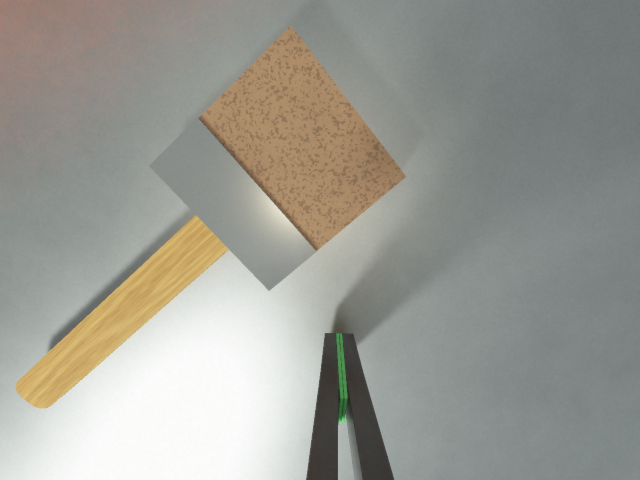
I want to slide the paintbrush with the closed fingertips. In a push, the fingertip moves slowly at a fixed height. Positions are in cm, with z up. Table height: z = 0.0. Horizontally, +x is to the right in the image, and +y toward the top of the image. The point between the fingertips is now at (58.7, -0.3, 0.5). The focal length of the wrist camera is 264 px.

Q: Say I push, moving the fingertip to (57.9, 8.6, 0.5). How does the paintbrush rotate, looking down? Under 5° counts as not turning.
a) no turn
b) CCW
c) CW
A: b

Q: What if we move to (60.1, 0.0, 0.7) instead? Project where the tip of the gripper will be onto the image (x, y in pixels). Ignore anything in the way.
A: (367, 341)

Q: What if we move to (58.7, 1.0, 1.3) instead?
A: (339, 328)
